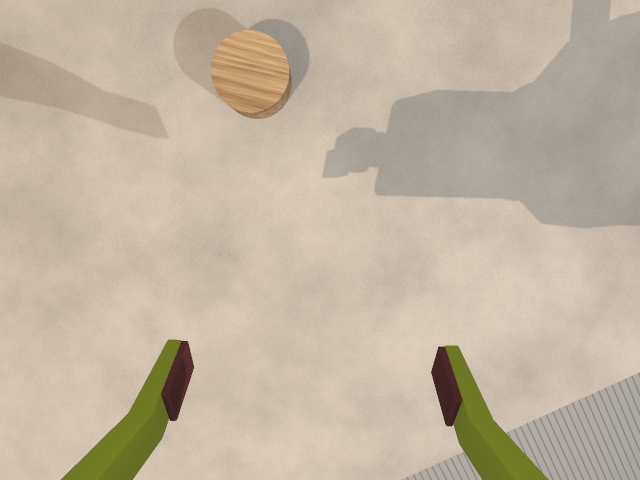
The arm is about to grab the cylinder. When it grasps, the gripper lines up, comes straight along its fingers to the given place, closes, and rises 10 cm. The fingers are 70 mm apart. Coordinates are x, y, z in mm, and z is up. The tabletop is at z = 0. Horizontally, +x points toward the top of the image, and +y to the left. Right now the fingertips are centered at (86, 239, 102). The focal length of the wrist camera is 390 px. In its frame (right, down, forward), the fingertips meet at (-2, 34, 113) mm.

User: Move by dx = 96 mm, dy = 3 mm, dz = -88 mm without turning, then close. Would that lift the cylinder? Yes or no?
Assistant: No

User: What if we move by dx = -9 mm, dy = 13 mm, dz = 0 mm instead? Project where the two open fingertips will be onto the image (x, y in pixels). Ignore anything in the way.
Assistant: (146, 382) and (386, 387)
